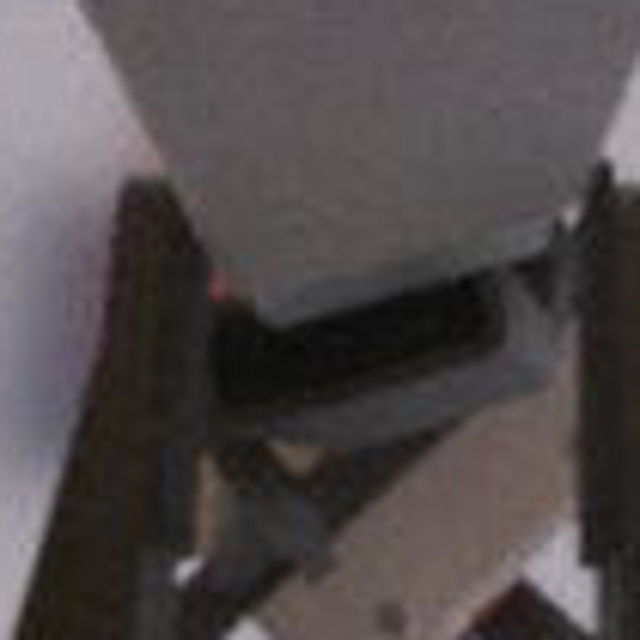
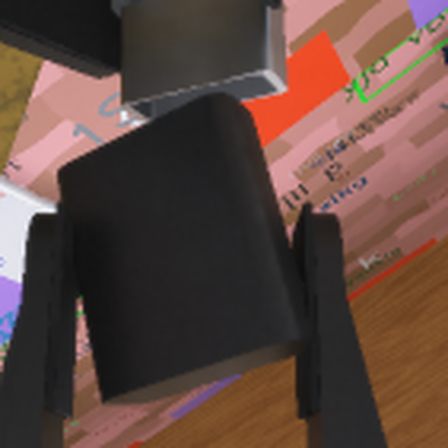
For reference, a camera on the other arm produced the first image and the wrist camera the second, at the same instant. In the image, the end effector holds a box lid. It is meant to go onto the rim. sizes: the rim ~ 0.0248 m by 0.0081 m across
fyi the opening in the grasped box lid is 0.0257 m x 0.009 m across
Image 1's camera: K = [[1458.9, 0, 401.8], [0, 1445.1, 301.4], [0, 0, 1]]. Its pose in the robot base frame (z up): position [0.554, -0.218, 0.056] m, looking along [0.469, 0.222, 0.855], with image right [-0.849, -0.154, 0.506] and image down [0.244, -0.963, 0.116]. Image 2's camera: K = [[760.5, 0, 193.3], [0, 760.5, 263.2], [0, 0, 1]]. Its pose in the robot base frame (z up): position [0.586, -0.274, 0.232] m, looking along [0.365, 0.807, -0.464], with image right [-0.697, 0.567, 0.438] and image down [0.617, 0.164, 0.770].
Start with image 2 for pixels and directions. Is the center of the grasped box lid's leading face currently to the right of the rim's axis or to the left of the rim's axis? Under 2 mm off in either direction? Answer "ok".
left

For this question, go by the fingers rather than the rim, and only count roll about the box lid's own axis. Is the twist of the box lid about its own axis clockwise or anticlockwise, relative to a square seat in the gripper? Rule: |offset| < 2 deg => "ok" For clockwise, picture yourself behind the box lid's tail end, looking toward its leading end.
anticlockwise

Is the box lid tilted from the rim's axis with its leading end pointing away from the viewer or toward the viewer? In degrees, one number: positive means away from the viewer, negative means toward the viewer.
6

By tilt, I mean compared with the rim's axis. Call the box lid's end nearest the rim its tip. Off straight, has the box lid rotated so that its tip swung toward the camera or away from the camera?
Away from the camera

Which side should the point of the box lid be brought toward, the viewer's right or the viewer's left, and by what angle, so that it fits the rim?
The viewer's right, 12°

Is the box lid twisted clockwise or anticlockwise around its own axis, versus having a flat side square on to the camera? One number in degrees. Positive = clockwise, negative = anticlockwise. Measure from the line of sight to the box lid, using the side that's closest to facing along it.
-26

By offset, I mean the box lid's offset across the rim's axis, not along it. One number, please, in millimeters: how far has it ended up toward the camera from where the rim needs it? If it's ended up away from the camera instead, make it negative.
+0.8 mm

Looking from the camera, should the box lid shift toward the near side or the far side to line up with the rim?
Far side

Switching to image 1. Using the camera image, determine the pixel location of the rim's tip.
(394, 244)

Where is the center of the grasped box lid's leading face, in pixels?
(340, 329)

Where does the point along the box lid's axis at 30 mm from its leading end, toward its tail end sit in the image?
(413, 364)

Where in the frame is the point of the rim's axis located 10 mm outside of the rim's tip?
(395, 273)

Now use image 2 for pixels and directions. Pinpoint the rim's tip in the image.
(202, 98)

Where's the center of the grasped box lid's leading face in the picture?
(152, 144)

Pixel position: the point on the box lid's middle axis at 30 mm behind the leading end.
(200, 340)

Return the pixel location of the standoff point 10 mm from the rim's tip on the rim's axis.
(204, 161)

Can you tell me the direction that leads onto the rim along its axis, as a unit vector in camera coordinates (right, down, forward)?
[-0.02, -0.98, 0.21]

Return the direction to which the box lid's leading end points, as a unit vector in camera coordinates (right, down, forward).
[-0.23, -0.93, 0.30]

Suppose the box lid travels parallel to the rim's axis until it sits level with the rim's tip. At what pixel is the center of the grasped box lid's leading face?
(152, 96)

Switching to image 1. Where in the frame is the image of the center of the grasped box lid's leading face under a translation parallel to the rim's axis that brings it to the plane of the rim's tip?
(336, 311)

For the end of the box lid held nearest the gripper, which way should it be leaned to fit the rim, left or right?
left
